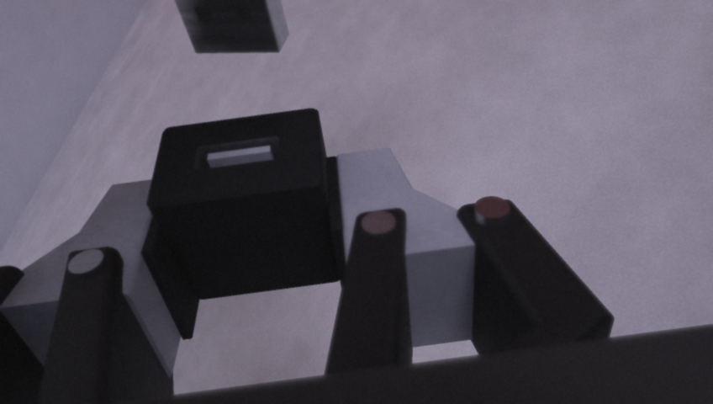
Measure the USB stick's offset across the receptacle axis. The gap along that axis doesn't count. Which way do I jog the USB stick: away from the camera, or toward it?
toward
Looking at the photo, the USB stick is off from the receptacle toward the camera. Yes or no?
No
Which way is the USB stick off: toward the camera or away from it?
Away from the camera, 1 mm.
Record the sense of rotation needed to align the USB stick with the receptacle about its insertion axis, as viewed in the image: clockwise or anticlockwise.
anticlockwise
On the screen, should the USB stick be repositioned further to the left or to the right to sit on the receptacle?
It should be repositioned further to the left.
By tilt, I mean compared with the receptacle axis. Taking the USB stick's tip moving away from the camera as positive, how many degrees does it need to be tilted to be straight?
2°
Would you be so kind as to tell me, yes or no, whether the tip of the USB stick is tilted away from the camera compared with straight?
No
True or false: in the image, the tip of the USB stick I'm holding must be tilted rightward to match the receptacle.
False
